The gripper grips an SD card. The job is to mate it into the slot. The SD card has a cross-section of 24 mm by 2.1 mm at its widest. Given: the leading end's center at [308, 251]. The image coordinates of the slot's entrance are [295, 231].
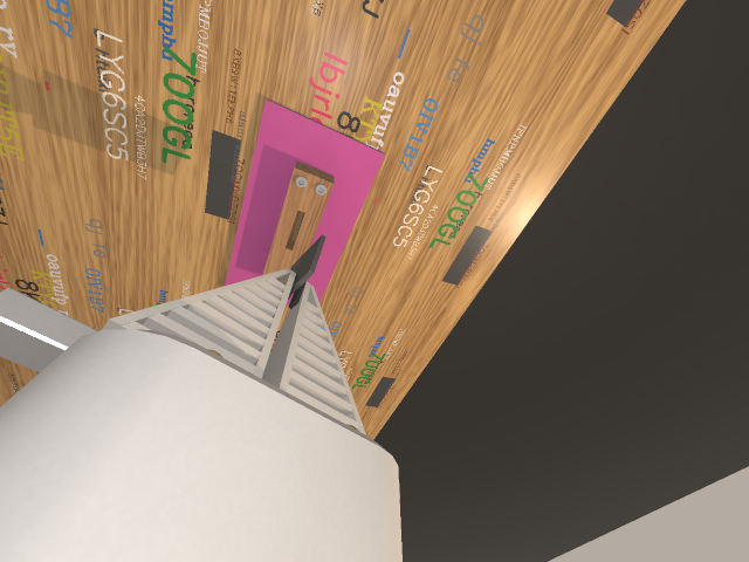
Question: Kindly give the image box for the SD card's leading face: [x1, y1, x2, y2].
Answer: [292, 234, 326, 268]
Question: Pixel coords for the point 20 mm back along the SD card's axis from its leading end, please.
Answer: [299, 274]
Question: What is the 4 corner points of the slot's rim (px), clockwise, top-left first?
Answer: [297, 210], [305, 212], [292, 250], [285, 248]
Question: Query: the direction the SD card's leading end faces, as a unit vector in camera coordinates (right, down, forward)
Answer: [0.01, -0.56, 0.83]
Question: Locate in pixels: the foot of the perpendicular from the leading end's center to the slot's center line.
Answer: [286, 263]
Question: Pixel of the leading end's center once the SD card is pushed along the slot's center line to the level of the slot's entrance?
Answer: [313, 221]
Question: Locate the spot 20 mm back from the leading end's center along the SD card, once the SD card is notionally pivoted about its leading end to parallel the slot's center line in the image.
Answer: [305, 274]
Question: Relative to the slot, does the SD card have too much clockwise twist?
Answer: Yes.
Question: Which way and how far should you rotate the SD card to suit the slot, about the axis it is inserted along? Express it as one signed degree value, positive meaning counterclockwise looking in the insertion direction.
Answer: +19.9°
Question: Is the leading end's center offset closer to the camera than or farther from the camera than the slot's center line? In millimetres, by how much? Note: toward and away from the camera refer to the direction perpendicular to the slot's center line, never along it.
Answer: Closer, 9.1 mm
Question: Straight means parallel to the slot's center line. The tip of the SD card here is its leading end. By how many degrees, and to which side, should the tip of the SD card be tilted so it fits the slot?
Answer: 6.6° to the left
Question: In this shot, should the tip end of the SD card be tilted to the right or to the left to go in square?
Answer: It should be tilted to the left.
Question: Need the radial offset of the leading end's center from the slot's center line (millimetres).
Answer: 12.8 mm
